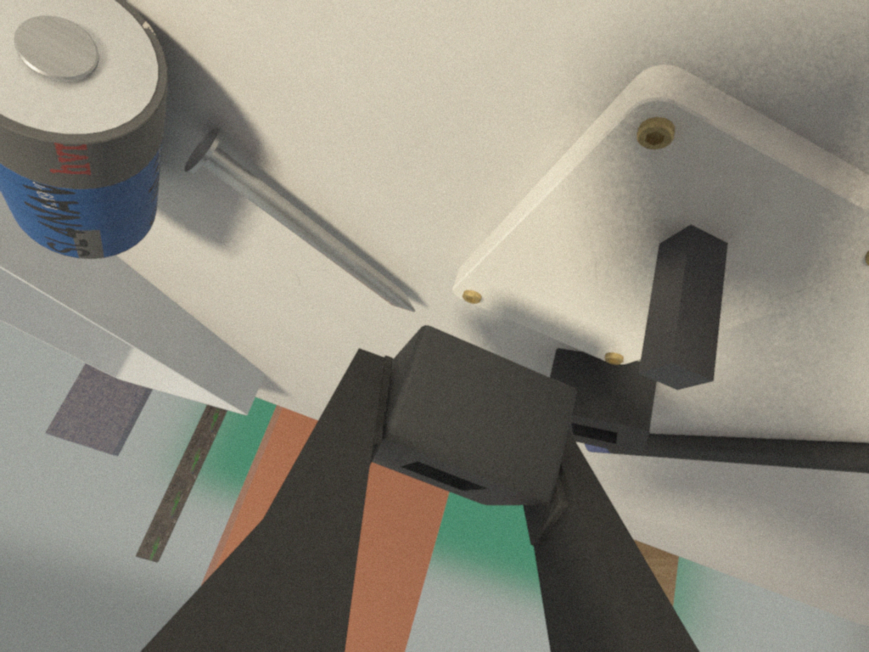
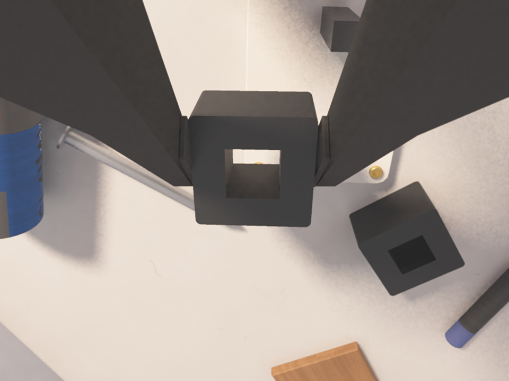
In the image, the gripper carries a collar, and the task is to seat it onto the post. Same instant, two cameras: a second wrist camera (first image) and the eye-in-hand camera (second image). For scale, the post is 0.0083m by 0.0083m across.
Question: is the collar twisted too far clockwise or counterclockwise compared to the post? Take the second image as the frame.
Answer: counterclockwise
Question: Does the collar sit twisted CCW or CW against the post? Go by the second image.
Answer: It sits twisted 2° CCW.
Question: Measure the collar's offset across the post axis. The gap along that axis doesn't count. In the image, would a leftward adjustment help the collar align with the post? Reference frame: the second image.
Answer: No
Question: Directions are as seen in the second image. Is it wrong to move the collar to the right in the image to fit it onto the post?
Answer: No
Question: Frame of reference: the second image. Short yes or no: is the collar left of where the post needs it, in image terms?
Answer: Yes
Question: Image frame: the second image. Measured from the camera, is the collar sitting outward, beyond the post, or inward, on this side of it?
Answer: Outward
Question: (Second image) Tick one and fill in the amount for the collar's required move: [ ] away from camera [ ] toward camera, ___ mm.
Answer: Toward camera, 23.2 mm
